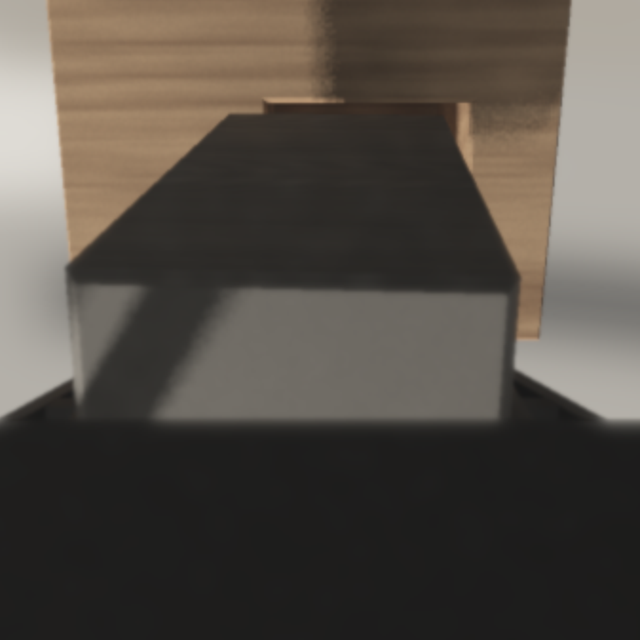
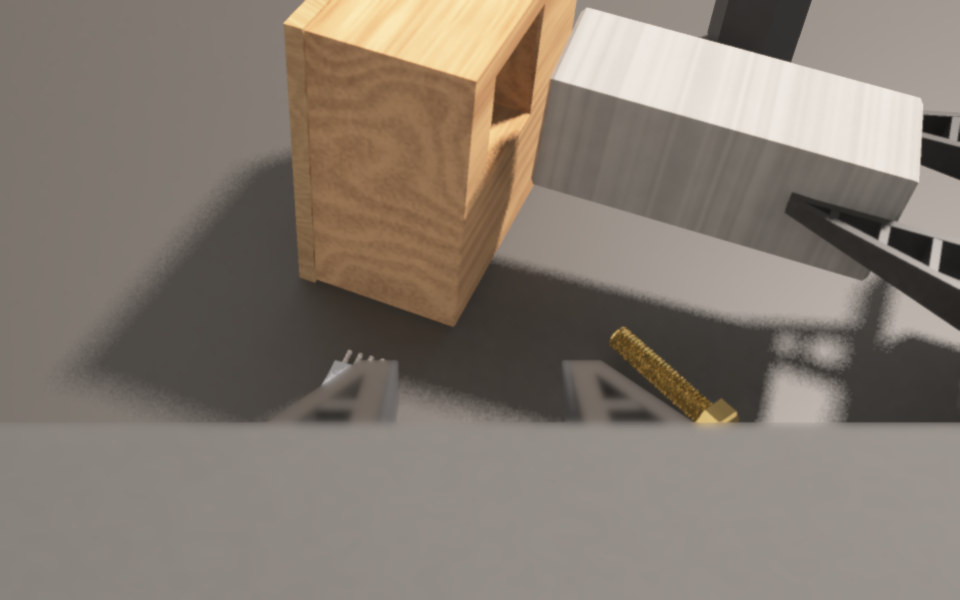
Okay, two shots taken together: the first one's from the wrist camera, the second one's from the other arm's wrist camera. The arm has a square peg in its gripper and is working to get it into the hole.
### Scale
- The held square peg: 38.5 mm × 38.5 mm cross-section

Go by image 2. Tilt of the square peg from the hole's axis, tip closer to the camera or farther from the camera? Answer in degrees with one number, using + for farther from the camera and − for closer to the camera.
-5
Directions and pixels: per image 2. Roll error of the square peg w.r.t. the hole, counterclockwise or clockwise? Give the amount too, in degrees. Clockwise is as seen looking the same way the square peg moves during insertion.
0 degrees
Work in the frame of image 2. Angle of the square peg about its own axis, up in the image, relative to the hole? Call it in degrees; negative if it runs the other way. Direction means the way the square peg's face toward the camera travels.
0
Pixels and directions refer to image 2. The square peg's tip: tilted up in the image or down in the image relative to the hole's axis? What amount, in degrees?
Down, 1 degree
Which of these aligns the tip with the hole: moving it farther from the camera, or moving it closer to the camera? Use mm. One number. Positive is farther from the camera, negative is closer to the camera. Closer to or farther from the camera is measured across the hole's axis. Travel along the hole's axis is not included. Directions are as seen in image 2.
-5.5
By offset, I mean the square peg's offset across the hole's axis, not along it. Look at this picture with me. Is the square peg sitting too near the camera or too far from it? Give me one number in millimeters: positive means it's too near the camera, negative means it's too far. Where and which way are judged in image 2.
-5.5 mm
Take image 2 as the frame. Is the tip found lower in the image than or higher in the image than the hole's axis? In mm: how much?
Higher, 4.0 mm
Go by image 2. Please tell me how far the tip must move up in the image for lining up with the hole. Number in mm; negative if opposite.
-4.0
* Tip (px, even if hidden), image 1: x=334, y=217
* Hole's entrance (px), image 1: x=367, y=203
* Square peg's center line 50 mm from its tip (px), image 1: x=320, y=300
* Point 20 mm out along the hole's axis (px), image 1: x=374, y=231
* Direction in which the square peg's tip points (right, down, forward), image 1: [0.07, -0.32, 0.94]
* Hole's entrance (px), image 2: x=514, y=97
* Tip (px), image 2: x=555, y=95
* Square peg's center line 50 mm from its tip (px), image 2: x=719, y=141
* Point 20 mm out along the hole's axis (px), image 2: x=578, y=116
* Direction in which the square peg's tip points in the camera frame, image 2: [-0.95, -0.29, 0.12]
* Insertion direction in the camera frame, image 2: [-0.93, -0.32, 0.20]
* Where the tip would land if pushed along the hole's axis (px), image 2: x=522, y=85
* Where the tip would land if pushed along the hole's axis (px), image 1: x=333, y=202
